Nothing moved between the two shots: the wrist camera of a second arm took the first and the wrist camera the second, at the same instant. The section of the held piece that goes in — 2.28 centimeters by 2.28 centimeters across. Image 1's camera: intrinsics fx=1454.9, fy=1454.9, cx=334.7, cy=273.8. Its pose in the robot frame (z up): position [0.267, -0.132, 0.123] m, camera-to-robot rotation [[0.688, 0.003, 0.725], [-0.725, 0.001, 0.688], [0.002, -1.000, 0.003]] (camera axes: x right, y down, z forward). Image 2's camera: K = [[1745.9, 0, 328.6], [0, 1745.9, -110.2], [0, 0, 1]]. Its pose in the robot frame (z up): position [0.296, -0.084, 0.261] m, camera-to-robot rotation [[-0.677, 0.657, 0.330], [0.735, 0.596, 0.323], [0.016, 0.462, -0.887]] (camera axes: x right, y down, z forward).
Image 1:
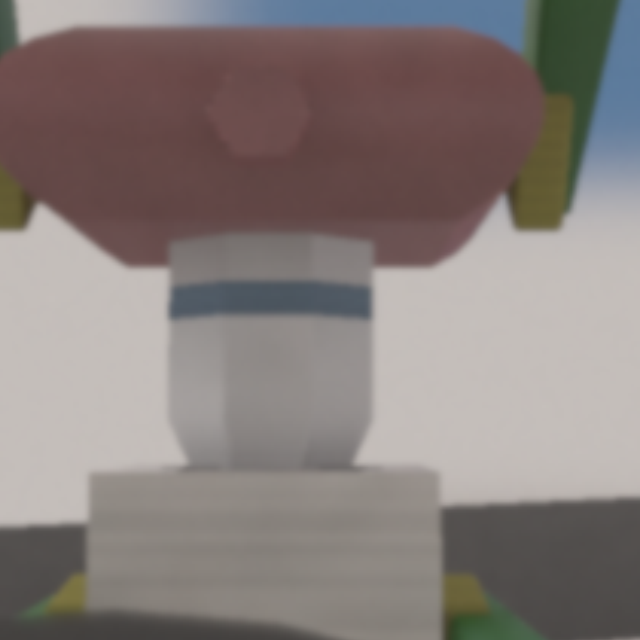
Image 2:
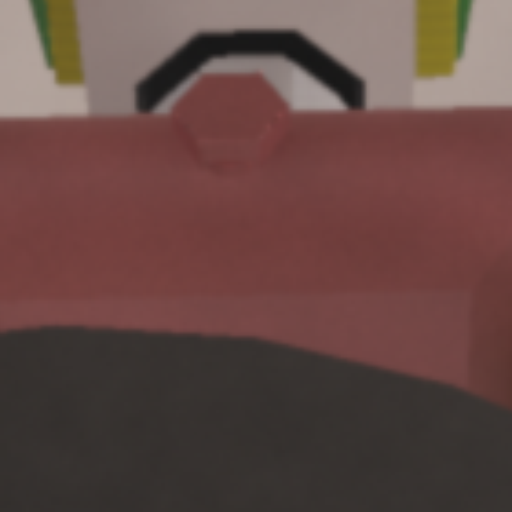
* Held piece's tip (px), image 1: (272, 467)
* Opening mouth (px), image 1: (272, 468)
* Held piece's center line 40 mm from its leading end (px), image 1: (273, 120)
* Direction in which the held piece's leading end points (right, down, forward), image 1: [0.00, 0.99, -0.11]
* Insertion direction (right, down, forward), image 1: [0.00, 0.99, -0.11]
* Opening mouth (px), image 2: (251, 119)
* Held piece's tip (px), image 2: (251, 120)
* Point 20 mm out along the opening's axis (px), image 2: (248, 251)
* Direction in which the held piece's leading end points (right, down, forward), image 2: [-0.02, -0.55, 0.83]
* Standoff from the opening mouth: 0.1 mm
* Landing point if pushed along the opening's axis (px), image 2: (251, 119)
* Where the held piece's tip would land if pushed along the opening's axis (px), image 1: (272, 468)
